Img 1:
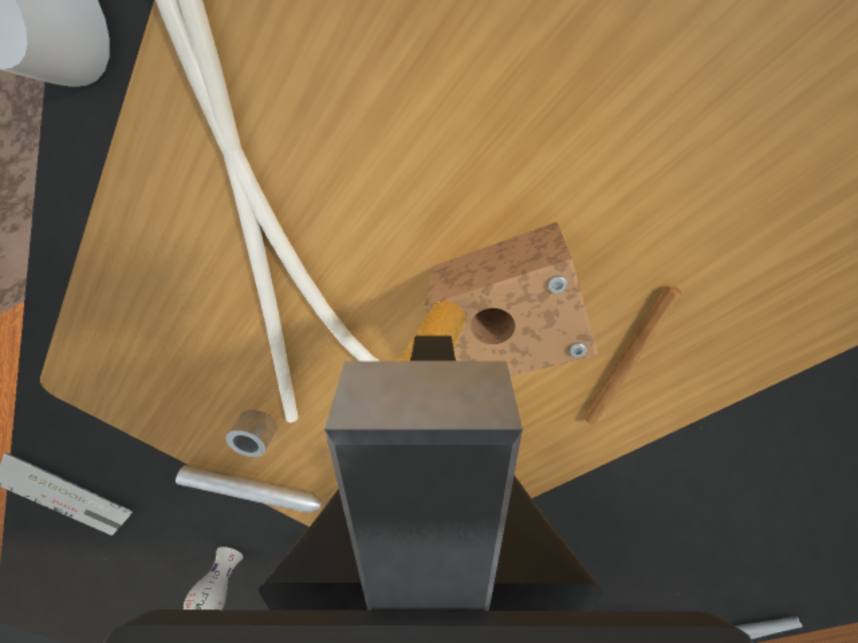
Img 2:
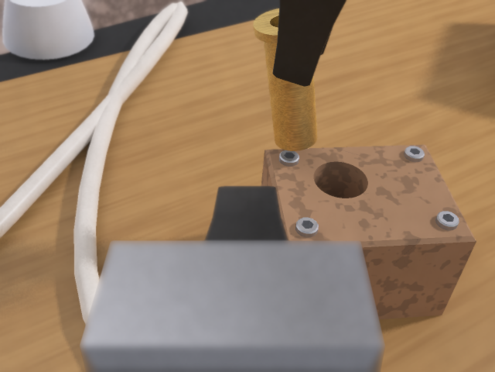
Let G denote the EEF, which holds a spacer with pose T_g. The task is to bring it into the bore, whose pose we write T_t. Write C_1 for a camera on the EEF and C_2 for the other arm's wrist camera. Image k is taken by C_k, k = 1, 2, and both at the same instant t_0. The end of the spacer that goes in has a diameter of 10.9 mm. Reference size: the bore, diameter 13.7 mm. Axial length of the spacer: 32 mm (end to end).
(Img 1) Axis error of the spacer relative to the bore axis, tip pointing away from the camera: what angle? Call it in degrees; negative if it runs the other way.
1

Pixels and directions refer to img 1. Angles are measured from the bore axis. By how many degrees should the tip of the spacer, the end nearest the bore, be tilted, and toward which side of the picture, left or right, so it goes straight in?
11° to the left

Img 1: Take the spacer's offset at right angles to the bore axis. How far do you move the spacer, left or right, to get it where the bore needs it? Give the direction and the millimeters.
14 mm right

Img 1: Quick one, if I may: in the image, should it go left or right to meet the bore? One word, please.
right

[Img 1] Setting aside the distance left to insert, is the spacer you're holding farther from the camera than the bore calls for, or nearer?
Nearer

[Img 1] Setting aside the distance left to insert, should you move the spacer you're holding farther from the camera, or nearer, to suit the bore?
Farther
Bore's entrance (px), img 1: [492, 326]
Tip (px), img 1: [447, 317]
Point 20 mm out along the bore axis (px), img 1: [493, 369]
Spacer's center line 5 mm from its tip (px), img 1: [443, 326]
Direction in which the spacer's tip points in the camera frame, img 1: [0.30, -0.53, 0.79]
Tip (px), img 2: [295, 138]
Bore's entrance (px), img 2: [340, 179]
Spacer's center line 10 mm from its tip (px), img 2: [293, 105]
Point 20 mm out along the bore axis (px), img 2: [354, 114]
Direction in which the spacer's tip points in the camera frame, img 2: [0.12, 0.78, 0.62]
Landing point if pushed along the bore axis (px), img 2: [293, 153]
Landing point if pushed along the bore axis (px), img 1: [449, 308]
